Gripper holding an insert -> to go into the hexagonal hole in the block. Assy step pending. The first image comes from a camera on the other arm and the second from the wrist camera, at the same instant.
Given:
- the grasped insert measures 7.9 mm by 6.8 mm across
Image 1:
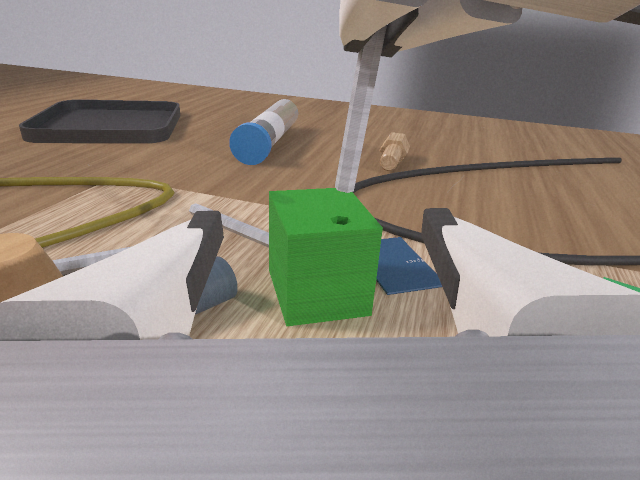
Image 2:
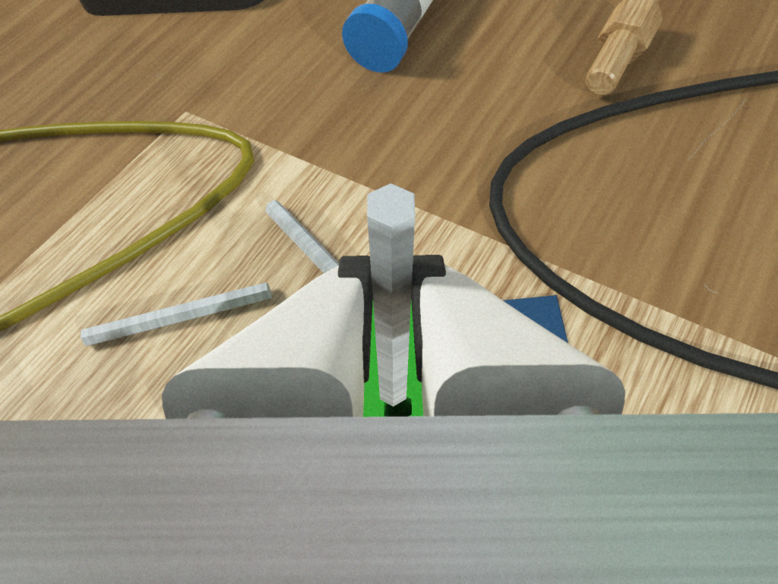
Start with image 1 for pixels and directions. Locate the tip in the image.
(344,189)
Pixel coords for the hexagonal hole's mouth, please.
(340,220)
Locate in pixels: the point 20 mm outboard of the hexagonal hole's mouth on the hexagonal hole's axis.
(344,174)
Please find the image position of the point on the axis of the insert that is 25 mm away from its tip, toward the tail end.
(355,127)
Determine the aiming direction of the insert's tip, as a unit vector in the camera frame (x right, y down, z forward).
[-0.15, 0.87, 0.46]
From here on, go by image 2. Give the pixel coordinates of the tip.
(393,392)
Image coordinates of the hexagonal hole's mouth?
(397,407)
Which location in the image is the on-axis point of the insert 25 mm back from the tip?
(392,353)
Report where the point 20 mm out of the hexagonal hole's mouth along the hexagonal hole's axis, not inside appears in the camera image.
(390,379)
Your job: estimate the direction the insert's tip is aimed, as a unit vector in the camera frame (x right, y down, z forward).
[0.01, 0.50, 0.87]
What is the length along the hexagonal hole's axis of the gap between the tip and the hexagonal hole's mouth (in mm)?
14.2
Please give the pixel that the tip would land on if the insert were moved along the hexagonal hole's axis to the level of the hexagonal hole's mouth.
(398,410)
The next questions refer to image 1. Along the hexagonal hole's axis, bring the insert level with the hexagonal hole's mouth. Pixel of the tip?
(341,221)
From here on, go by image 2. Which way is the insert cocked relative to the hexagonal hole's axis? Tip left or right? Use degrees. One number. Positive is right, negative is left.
-5.0
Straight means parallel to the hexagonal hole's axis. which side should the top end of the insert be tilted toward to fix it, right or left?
left
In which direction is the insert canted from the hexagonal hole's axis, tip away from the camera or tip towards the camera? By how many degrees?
3.0° away
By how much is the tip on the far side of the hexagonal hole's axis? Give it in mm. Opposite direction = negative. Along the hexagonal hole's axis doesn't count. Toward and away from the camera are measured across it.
-1.0
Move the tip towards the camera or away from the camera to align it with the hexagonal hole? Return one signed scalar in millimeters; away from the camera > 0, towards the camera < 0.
1.0
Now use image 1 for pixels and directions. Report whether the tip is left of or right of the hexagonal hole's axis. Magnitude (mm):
0.4 mm right
